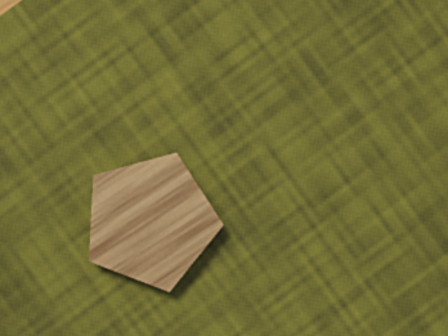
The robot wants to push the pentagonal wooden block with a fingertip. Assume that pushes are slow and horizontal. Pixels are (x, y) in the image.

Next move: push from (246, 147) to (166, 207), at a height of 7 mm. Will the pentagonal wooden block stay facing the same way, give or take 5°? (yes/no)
yes

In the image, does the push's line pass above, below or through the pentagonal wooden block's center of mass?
Through it

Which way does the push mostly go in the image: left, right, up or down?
left
